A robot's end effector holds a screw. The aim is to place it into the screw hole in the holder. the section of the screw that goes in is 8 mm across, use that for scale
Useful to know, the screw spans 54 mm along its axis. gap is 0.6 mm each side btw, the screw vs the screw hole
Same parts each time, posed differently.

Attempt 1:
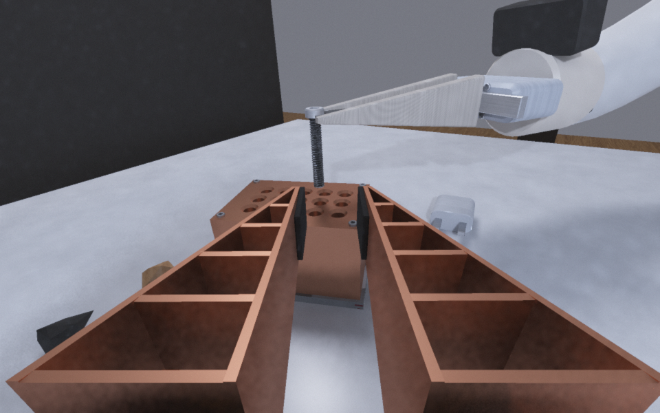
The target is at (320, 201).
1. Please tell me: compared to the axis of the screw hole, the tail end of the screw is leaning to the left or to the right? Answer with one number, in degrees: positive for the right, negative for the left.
0
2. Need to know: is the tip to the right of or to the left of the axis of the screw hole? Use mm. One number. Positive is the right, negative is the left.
0
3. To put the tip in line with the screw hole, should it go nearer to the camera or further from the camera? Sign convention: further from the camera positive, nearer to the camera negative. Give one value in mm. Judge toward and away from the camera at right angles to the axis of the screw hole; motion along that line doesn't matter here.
0
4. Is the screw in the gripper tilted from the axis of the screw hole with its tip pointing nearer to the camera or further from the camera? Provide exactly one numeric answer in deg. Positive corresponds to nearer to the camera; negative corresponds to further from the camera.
0
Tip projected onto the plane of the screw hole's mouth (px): (320, 201)
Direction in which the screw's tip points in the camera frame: [0.04, 0.89, 0.46]

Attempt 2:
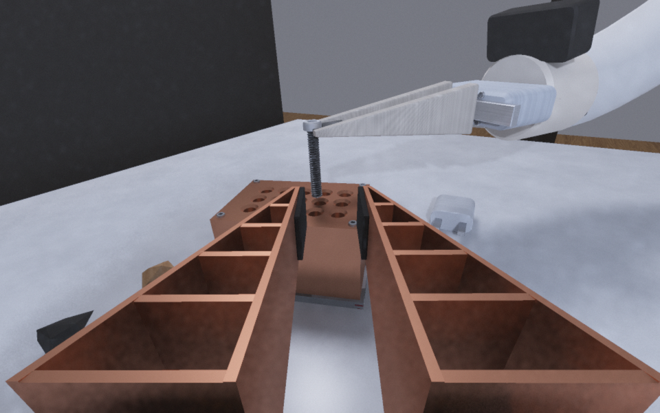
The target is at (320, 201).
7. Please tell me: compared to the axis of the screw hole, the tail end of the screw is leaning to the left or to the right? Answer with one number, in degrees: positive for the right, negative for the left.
0
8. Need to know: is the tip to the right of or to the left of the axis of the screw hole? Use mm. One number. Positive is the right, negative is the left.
-2
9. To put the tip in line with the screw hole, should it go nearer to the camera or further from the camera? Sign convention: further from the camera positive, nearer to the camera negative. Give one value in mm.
-2
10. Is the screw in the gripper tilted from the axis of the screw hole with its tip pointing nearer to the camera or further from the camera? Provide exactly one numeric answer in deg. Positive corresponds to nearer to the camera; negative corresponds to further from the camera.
0
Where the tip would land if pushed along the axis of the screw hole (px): (317, 200)
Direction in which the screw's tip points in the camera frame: [0.04, 0.89, 0.46]

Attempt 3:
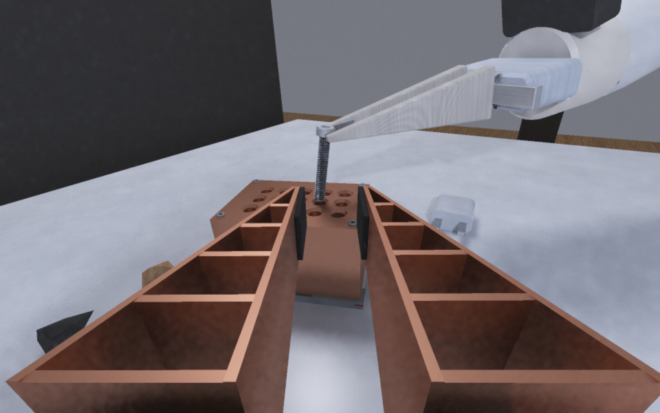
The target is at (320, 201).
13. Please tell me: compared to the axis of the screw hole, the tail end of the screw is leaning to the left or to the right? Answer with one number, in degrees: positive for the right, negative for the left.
8
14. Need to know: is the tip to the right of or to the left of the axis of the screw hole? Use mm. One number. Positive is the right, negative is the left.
0
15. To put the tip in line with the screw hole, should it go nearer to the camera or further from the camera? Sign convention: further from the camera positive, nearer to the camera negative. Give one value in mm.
-2
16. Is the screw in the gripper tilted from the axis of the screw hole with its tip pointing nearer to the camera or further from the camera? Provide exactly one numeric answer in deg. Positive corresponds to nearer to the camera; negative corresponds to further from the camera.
-3
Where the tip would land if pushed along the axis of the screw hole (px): (319, 200)
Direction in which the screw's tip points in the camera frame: [-0.09, 0.86, 0.50]

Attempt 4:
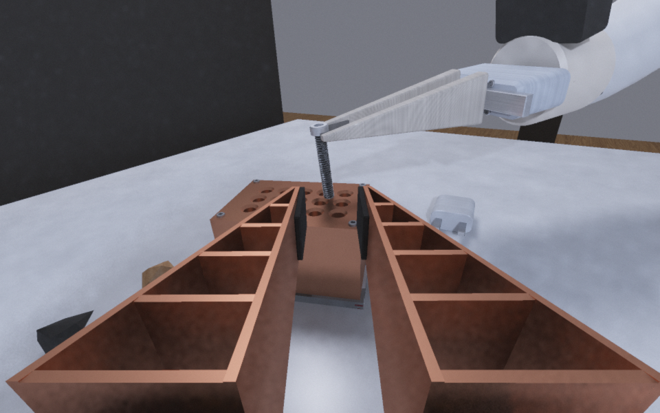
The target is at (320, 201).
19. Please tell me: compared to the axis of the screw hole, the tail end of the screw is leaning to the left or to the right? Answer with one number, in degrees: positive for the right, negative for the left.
-5
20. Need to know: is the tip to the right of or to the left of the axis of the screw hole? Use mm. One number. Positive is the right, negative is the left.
7
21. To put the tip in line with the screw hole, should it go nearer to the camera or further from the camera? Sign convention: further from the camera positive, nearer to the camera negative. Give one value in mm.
-2
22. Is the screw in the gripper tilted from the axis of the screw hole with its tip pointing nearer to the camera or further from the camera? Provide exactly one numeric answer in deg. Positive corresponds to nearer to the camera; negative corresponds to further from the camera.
-4
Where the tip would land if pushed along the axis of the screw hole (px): (329, 199)
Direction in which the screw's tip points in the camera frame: [0.13, 0.84, 0.52]

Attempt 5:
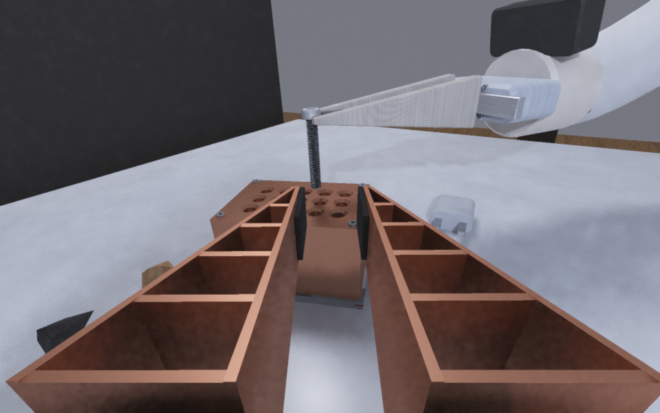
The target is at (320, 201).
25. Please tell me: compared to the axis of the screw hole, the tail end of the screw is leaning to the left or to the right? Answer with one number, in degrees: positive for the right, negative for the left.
0
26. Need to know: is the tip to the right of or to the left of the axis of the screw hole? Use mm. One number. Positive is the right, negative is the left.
-2
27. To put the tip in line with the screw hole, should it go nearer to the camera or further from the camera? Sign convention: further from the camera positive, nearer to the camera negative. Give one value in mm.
1
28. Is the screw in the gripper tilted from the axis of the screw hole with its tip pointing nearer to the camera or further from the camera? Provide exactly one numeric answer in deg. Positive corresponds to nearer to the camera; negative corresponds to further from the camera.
0
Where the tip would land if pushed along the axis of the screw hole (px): (317, 202)
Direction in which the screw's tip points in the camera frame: [0.04, 0.89, 0.46]

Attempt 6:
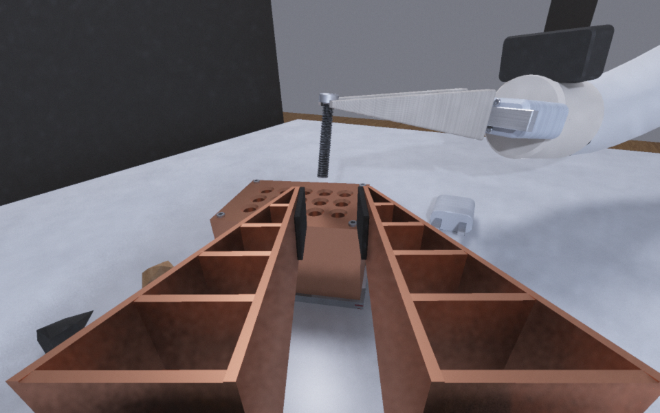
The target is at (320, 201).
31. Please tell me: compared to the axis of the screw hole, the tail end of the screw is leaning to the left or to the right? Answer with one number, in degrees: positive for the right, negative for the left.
8
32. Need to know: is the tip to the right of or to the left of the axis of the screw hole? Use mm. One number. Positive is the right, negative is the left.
3
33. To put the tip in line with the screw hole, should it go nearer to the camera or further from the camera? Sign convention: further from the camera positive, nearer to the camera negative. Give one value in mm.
5
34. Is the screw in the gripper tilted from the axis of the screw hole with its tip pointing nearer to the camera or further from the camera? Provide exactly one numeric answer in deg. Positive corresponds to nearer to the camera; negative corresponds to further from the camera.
6
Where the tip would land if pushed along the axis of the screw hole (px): (323, 204)
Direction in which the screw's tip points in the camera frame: [-0.08, 0.93, 0.37]

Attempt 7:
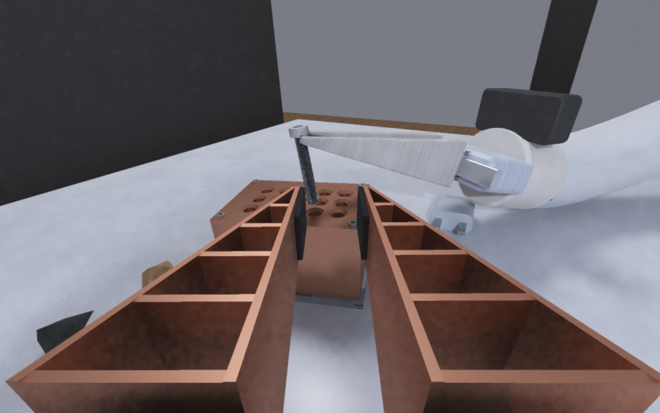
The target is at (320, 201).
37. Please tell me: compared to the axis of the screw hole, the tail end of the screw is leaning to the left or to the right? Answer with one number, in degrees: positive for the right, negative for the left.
-7
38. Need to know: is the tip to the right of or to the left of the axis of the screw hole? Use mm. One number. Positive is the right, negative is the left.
-5
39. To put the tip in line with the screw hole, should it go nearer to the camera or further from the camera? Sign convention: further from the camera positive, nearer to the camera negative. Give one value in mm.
10
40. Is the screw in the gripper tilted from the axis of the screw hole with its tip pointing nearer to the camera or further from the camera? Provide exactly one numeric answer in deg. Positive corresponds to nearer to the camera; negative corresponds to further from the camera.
-1
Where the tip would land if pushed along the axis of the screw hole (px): (313, 208)
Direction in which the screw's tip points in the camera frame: [0.16, 0.87, 0.47]

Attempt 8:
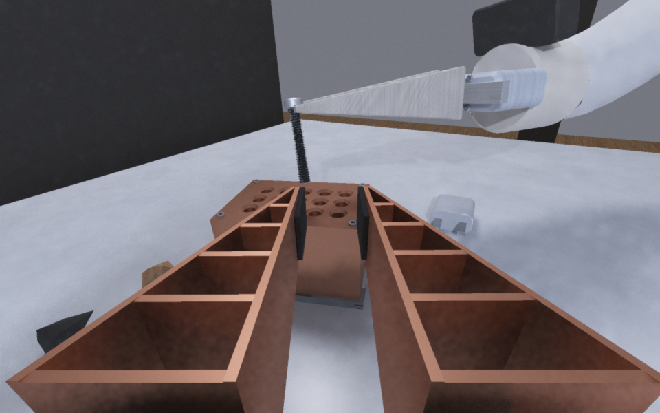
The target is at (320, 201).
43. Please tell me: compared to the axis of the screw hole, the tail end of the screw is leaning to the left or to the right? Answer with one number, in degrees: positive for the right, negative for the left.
-4
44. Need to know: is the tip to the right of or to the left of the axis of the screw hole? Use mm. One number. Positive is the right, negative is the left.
-9
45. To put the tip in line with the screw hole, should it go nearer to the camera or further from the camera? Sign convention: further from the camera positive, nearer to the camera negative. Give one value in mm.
11
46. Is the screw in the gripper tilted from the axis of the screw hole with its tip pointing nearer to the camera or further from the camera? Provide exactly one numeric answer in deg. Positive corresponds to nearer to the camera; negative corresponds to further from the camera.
13
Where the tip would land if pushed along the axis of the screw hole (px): (307, 209)
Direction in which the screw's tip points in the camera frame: [0.13, 0.96, 0.24]
